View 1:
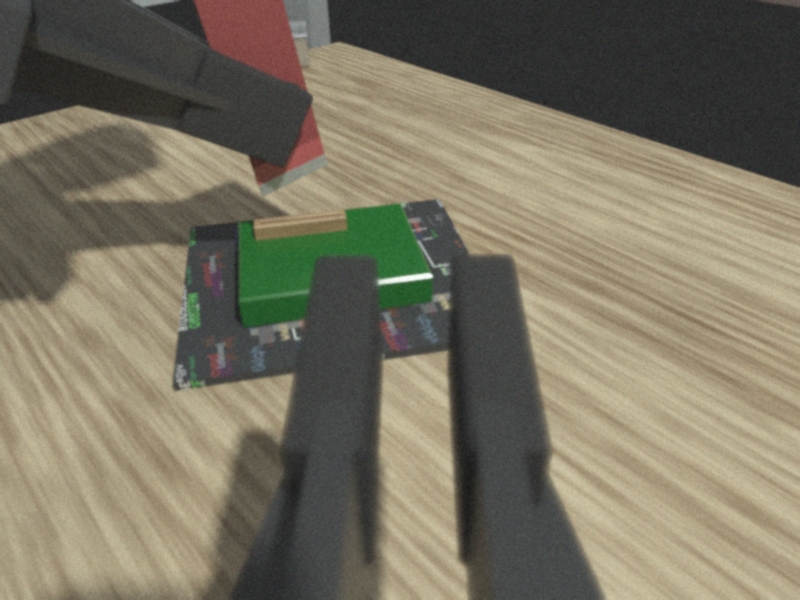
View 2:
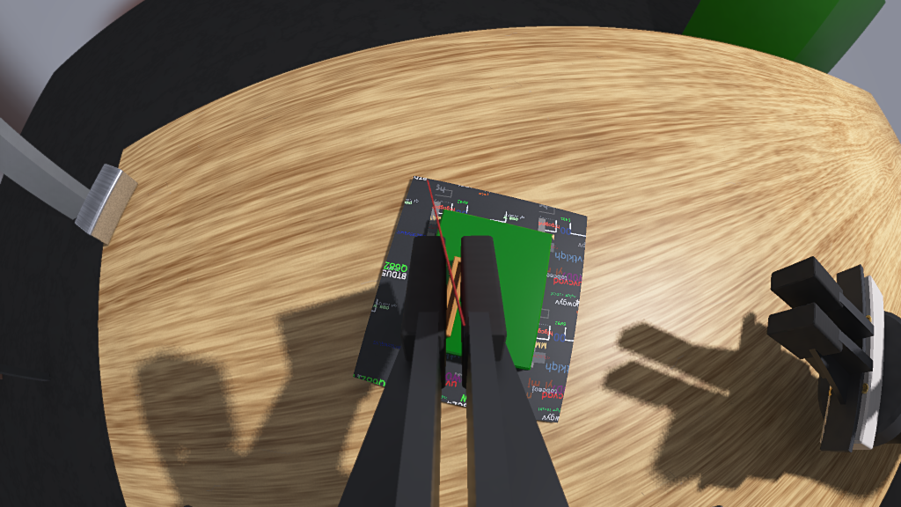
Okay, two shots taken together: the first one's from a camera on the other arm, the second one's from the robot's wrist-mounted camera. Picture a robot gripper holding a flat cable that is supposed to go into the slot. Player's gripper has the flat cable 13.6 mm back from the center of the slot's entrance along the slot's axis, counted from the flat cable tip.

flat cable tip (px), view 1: (295, 180)
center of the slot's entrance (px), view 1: (299, 218)
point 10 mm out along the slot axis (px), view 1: (296, 191)
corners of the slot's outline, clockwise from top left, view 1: (259, 221), (339, 212), (339, 214), (259, 223)
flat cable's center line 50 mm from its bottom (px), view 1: (246, 21)
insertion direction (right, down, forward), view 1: [0.02, 0.81, 0.58]
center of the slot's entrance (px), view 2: (452, 294)
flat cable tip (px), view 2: (452, 285)
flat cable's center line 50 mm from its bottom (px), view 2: (447, 259)
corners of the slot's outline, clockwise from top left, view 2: (458, 261), (462, 262), (446, 329), (441, 328)
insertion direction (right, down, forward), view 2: [-0.01, 0.33, 0.94]
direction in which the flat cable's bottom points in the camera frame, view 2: [0.04, 0.18, 0.98]
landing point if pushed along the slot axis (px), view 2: (451, 294)
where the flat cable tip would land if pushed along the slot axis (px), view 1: (300, 217)

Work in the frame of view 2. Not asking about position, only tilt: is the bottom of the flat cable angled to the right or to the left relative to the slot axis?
right

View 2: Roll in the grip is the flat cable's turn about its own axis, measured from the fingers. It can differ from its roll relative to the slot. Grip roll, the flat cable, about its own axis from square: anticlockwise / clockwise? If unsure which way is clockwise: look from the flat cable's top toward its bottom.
anticlockwise

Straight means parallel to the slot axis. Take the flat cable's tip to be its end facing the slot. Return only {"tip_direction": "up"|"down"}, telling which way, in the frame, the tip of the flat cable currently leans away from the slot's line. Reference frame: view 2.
{"tip_direction": "up"}

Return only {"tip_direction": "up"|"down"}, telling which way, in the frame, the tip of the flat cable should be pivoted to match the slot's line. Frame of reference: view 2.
{"tip_direction": "down"}

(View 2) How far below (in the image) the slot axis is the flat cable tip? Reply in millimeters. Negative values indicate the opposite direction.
-0.2

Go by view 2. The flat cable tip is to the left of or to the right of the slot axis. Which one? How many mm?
left, 0.4 mm

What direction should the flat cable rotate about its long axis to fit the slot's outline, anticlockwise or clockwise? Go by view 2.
clockwise

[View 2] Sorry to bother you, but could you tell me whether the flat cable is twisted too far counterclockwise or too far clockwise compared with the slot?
Counterclockwise

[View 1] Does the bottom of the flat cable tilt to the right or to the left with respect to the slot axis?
right

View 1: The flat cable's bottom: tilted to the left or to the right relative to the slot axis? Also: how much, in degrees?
right, 9.3°
